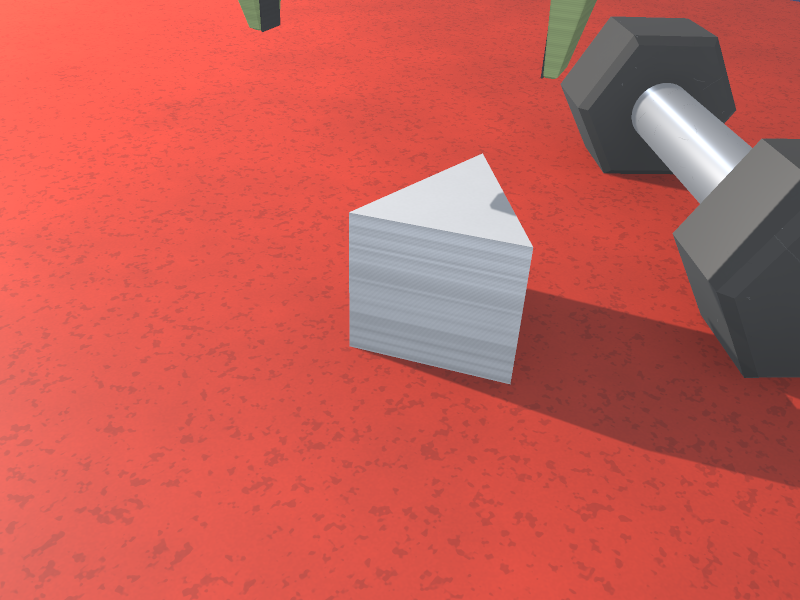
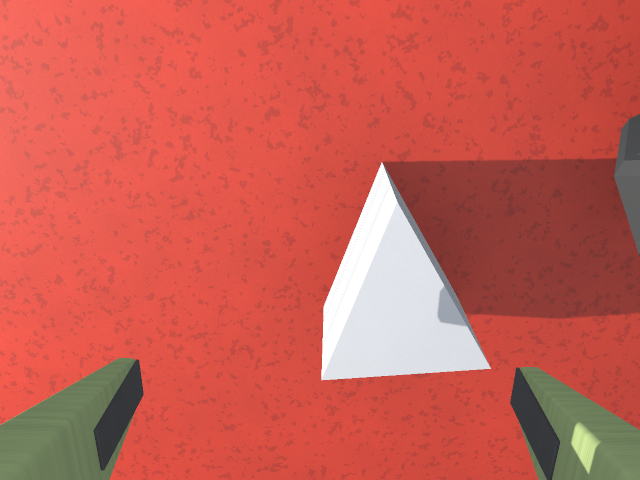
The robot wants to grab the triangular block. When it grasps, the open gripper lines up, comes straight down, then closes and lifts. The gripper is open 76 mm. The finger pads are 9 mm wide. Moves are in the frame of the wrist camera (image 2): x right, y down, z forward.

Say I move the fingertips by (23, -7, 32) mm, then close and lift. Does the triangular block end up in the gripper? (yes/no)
no

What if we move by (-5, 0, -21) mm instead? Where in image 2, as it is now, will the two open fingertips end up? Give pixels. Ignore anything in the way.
(69, 409) and (528, 420)

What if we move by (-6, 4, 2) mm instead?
(115, 395) and (480, 403)

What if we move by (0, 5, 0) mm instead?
(141, 402) and (512, 410)
